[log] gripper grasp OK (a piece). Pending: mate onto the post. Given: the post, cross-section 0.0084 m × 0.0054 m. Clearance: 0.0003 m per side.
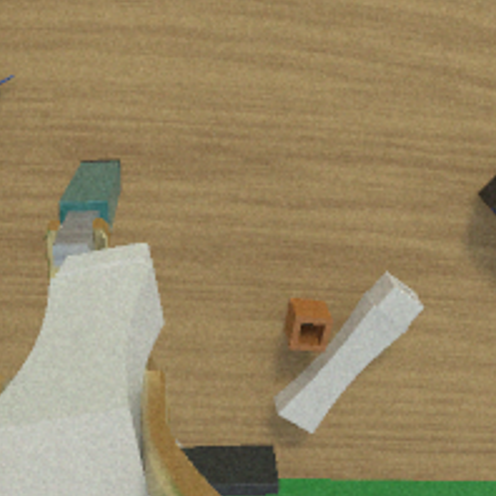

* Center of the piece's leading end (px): (112, 283)
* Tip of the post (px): (70, 255)
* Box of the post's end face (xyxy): [52, 243, 89, 267]
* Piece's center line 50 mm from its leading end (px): (88, 364)
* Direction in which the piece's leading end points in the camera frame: [0.01, -0.44, 0.90]
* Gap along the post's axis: 0.6 mm
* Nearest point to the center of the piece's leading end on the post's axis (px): (70, 256)
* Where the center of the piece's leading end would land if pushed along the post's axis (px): (112, 282)
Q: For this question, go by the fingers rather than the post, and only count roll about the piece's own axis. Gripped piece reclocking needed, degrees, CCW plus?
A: -9°
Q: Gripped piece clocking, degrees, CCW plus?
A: +9°
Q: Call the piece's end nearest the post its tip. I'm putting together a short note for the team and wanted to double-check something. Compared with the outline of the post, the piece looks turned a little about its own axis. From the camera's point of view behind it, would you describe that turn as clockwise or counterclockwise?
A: Counterclockwise
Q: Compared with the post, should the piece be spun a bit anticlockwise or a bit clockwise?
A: clockwise
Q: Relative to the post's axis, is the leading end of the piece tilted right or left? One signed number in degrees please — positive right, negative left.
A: 2
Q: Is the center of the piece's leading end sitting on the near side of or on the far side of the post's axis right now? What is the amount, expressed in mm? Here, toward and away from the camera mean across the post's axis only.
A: Far side, 3.9 mm
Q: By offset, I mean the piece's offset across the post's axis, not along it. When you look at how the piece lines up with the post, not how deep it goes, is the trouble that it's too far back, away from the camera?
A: Yes
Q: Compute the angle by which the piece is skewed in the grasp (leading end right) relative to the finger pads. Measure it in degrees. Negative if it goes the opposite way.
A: 2
